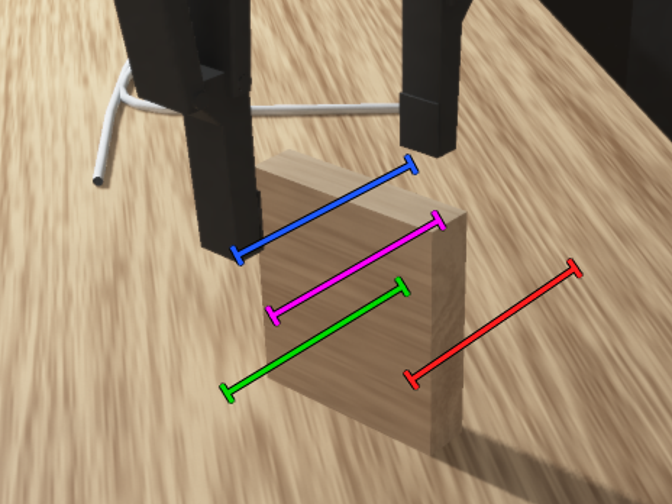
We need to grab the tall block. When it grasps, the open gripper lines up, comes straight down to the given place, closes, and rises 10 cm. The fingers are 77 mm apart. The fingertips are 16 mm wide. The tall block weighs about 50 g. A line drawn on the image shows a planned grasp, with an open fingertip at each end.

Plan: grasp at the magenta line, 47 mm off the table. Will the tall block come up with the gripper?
Yes.
